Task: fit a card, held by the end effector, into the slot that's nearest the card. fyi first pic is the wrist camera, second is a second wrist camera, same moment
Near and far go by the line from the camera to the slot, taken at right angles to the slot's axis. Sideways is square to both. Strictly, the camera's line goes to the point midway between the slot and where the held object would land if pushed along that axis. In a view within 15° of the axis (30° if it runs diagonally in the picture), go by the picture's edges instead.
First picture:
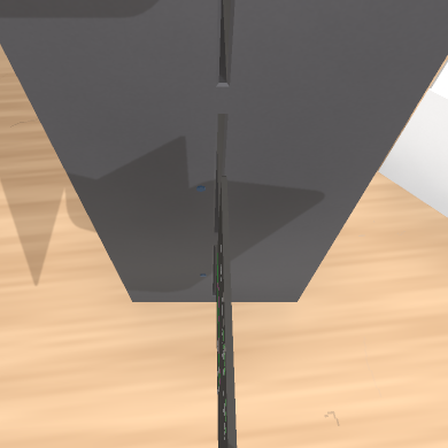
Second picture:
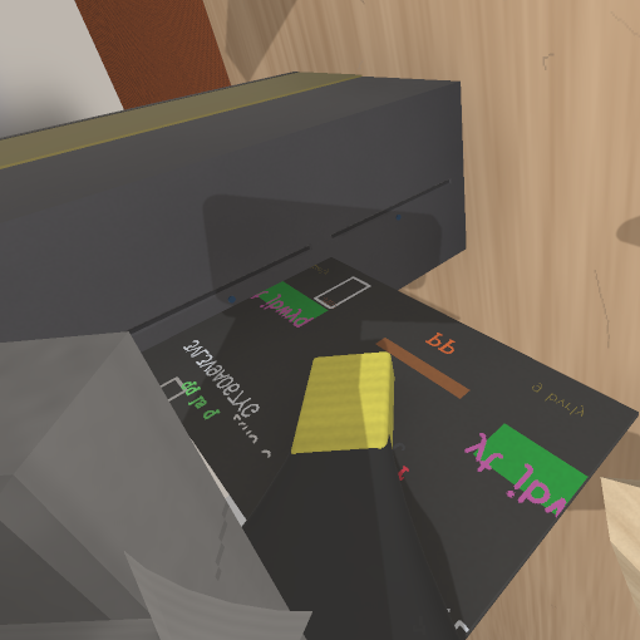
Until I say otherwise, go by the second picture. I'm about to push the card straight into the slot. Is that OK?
Yes. It's lined up and straight, so slide it straight in.
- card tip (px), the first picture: (220, 240)
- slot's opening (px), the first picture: (218, 187)
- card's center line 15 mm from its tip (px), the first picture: (222, 333)
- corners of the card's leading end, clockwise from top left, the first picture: (220, 179), (226, 179), (219, 278), (216, 278)
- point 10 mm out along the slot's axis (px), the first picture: (219, 235)
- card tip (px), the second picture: (245, 301)
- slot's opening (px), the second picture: (226, 287)
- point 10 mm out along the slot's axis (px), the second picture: (243, 300)
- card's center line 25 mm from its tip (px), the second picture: (297, 342)
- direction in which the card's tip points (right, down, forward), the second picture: [-0.68, -0.35, 0.65]
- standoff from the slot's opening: 10.9 mm
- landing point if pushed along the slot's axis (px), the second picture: (226, 287)
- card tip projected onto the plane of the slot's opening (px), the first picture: (219, 187)
